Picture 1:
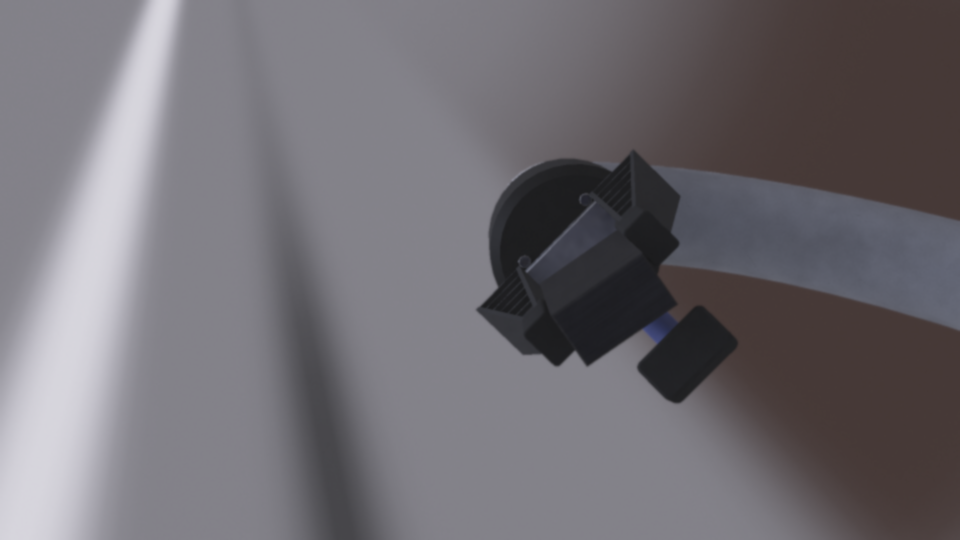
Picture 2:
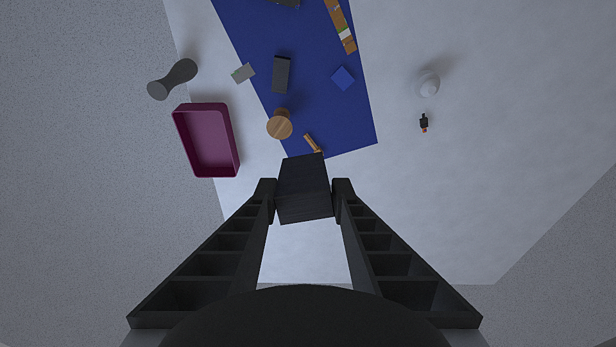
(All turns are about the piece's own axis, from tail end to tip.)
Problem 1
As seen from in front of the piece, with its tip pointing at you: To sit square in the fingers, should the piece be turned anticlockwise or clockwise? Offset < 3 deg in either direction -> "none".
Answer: anticlockwise
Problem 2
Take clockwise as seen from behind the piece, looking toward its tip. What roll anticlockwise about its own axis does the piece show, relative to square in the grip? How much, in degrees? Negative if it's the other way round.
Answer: 11
